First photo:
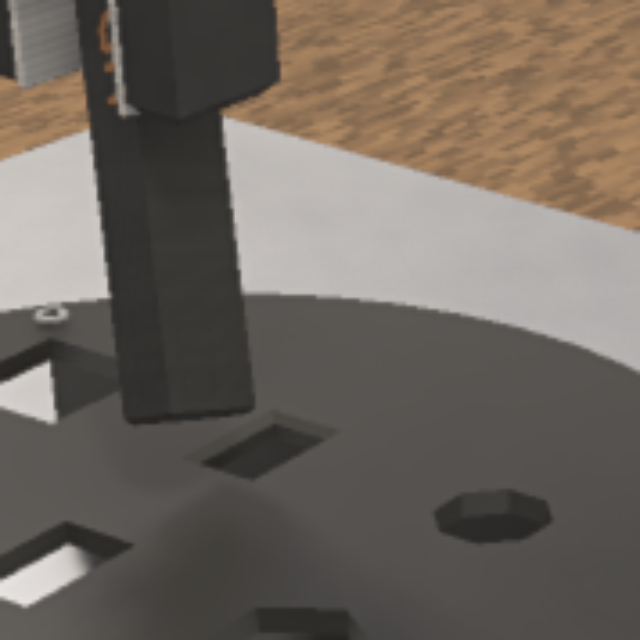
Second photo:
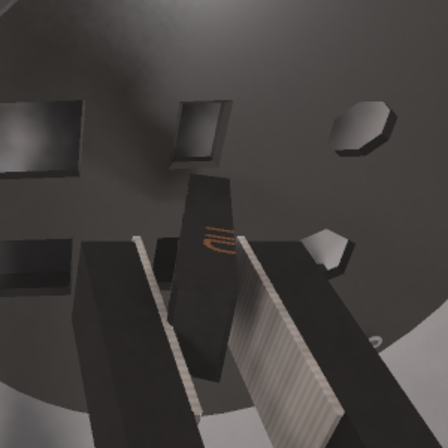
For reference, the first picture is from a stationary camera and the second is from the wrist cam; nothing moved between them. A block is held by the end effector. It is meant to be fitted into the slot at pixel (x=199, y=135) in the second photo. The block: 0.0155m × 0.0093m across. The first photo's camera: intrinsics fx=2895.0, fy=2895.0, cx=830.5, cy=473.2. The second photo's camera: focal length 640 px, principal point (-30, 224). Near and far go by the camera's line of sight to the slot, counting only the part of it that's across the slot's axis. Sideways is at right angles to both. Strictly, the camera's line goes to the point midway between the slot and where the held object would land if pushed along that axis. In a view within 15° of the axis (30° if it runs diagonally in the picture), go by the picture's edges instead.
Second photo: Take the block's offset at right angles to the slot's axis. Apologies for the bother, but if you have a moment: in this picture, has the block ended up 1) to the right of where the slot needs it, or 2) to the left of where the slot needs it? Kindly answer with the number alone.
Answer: 2

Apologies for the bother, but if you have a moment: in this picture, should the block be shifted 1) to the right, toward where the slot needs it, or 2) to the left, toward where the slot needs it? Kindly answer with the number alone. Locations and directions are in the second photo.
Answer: 1

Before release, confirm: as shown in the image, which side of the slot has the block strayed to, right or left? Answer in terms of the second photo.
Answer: Left

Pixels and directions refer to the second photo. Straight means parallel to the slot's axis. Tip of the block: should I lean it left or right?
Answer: Left.

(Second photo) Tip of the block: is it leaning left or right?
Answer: Right.

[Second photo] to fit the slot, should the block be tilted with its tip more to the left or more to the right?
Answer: left

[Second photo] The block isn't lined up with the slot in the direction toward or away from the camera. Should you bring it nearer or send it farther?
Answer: Nearer

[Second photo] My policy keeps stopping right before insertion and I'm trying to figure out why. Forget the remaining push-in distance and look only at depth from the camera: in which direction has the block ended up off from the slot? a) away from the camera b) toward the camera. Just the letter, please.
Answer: a

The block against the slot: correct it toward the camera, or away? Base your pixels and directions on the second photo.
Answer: toward the camera

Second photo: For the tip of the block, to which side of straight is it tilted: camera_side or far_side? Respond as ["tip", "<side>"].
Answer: ["tip", "far_side"]

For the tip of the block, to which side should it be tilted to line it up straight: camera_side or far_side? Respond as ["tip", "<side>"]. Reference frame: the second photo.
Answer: ["tip", "camera_side"]

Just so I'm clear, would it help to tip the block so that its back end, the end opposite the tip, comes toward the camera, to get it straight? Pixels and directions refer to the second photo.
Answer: No
